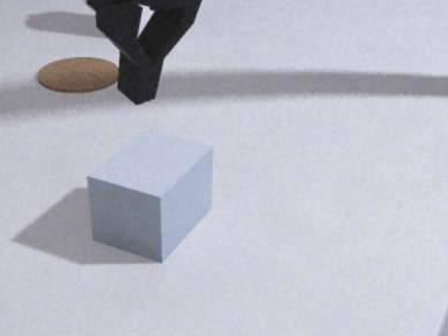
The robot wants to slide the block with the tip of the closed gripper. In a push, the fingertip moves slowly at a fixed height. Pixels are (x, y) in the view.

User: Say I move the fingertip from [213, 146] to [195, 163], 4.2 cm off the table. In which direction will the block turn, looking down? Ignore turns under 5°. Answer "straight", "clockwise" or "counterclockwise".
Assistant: clockwise
